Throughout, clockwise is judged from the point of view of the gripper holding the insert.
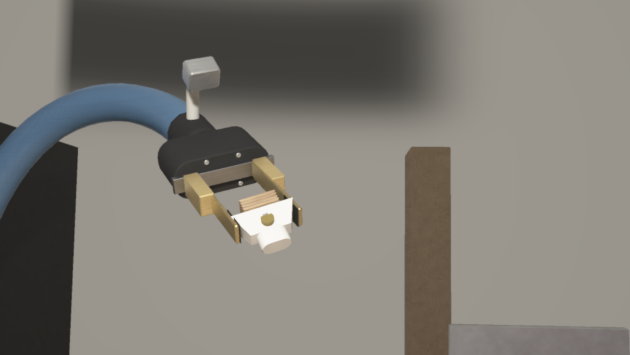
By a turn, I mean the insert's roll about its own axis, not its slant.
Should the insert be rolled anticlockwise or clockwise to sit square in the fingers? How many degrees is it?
anticlockwise, 8°
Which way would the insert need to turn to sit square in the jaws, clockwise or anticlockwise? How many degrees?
anticlockwise, 8°
